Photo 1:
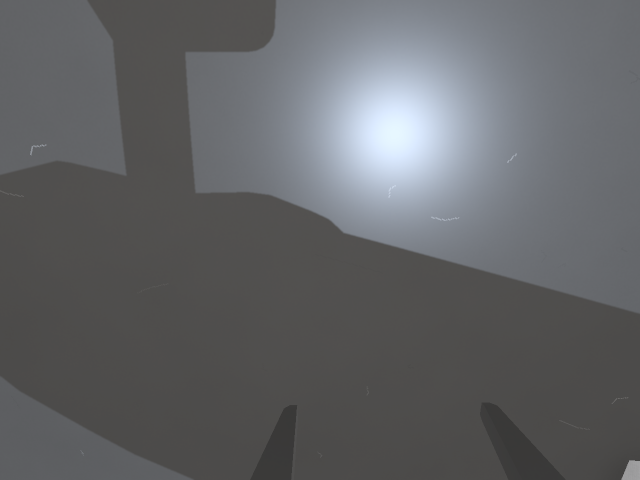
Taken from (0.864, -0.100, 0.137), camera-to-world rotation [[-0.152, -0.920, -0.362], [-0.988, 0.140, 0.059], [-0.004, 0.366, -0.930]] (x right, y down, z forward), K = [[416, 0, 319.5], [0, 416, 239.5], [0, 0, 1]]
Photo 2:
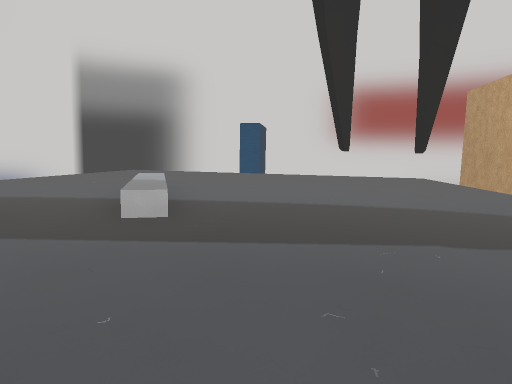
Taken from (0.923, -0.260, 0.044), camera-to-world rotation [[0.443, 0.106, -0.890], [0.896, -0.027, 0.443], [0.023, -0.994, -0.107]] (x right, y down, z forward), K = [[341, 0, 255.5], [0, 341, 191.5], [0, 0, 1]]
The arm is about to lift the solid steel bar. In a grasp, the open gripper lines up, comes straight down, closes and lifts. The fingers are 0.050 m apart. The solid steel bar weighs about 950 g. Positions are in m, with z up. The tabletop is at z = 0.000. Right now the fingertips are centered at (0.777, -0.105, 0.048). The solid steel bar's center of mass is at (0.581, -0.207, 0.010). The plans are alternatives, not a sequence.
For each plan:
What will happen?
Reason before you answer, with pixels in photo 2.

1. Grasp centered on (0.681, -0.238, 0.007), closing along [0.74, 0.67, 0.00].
Open fingertips: (97, 205) and (156, 211)
Their height above the table: 0.007 m
Way in: clear.
The fingers overlap it by 0.012 m from their tips.
They meet a corner or a slope.
That's too steep for friction to hold.
Answer: It slips out as the fingers close.

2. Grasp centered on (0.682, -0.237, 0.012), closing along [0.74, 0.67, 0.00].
Open fingertips: (98, 198) and (157, 203)
Their height above the table: 0.012 m
Way in: clear.
The fingers overlap it by 0.007 m from their tips.
They meet a corner or a slope.
That's too steep for friction to hold.
Answer: It slips out as the fingers close.

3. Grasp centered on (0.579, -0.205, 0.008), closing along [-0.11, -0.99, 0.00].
Open fingertips: (123, 190) and (176, 190)
Their height above the table: 0.008 m
Way in: clear.
The fingers overlap it by 0.012 m from their tips.
Width at the pads: 0.030 m
Once gripped, the pads press on it about 5° from head-on.
Weight: about 950 g
Center of mass: (149, 188), 0.003 m horizontally from the middle of where it's gripped
The pads can hold that.
Answer: It's held firmly, and lifts cleanly.
